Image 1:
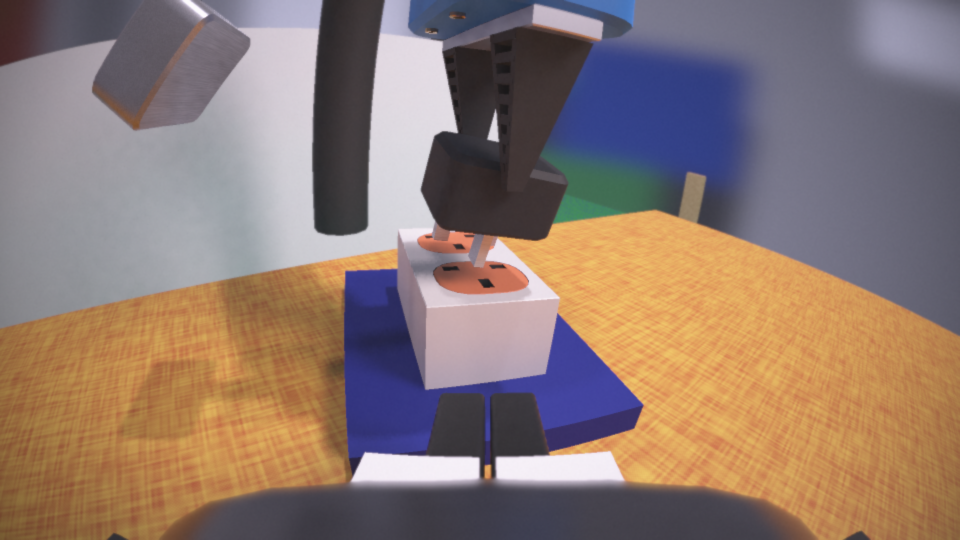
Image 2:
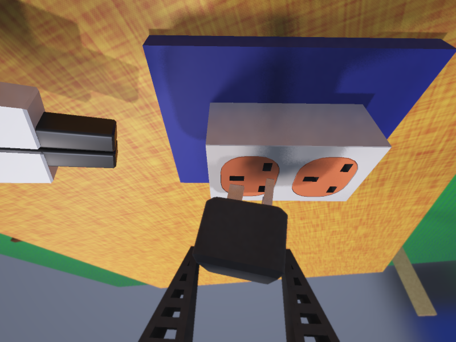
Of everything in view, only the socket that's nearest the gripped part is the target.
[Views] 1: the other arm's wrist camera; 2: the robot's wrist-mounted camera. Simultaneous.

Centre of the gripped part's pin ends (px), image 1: (469, 252)
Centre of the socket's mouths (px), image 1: (480, 275)
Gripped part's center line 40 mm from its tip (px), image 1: (498, 162)
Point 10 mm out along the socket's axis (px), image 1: (482, 253)
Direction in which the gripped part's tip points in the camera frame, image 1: [-0.28, 0.83, 0.48]
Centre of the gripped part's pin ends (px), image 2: (250, 187)
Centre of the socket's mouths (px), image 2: (249, 178)
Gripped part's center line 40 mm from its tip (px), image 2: (238, 264)
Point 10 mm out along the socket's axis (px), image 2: (250, 192)
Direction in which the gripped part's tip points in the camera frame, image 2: [0.20, -0.85, 0.50]
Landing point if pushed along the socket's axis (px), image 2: (249, 172)
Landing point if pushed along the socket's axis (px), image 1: (468, 276)

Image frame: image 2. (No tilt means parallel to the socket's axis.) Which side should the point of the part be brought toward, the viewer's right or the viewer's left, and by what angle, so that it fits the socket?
The viewer's left, 11.9°

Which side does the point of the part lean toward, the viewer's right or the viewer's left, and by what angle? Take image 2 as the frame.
The viewer's right, 11.9°

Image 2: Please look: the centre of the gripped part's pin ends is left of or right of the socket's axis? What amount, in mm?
0 mm

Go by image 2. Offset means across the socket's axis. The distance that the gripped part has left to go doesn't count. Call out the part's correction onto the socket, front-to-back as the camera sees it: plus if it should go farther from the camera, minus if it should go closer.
+6 mm

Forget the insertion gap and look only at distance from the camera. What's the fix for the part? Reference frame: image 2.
Move it away from the camera.

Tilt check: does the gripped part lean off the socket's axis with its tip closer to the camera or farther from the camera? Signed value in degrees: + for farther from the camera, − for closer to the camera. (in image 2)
-7.8

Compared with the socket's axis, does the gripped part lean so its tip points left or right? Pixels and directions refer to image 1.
Left

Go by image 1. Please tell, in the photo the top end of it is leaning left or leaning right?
right
